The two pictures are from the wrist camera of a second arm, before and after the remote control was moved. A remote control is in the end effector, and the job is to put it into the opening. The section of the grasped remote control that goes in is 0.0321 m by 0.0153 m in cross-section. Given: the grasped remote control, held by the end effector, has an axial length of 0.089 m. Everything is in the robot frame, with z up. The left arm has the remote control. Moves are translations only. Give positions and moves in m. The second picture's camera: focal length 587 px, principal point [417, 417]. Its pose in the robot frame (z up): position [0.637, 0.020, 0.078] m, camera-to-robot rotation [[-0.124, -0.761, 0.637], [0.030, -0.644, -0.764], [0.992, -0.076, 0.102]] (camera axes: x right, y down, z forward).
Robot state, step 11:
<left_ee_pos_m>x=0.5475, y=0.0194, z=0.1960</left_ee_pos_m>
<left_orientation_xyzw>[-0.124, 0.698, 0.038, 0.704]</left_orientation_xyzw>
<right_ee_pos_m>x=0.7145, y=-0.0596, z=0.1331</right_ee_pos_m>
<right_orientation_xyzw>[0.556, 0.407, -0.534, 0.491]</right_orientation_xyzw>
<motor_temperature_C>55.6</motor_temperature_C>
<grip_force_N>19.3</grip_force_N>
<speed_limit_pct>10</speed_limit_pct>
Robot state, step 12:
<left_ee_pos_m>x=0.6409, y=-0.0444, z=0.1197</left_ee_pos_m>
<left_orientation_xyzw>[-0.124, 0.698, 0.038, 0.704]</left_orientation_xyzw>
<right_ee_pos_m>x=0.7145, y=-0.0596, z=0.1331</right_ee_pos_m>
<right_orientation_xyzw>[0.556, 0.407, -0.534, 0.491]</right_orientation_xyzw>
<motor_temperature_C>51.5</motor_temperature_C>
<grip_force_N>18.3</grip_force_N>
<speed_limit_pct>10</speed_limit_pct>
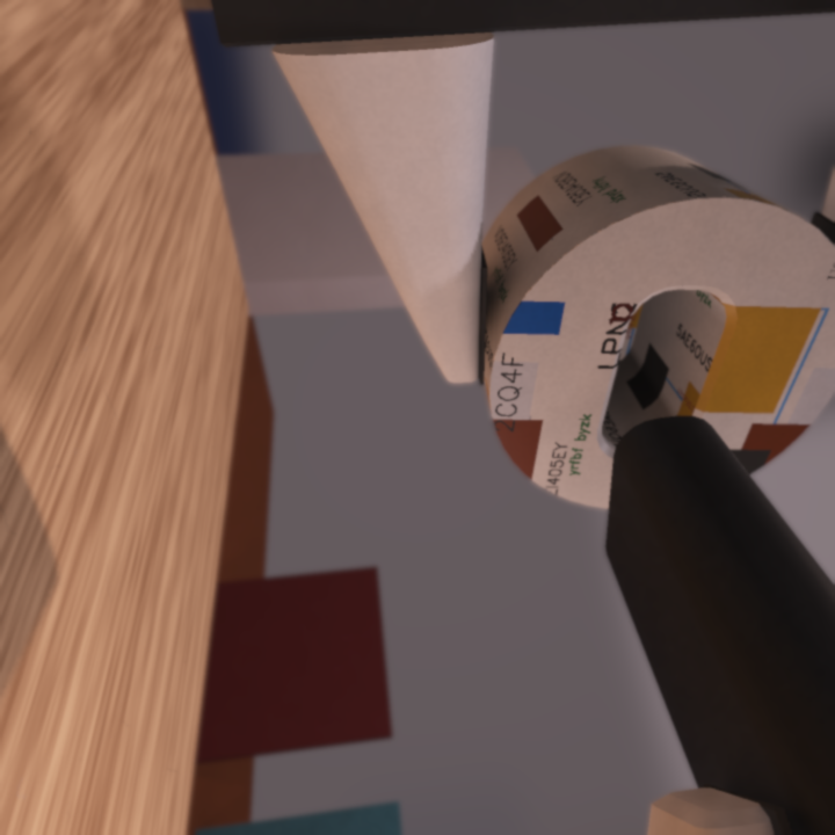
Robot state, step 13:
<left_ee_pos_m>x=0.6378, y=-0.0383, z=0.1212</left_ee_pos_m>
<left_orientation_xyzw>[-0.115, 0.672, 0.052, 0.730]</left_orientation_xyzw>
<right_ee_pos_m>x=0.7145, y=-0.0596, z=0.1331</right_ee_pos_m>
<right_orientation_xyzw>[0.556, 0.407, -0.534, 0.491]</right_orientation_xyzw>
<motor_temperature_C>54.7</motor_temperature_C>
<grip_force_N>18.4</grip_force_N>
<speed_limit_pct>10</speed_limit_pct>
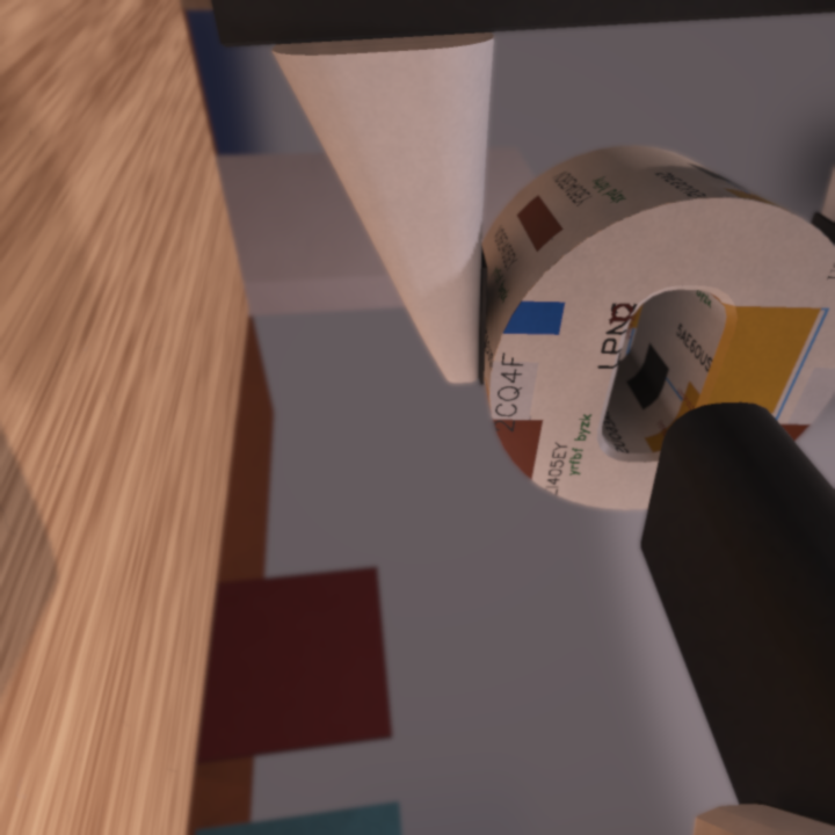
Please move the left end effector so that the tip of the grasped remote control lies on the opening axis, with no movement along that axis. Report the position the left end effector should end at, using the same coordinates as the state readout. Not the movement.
x=0.6395, y=-0.0322, z=0.1212
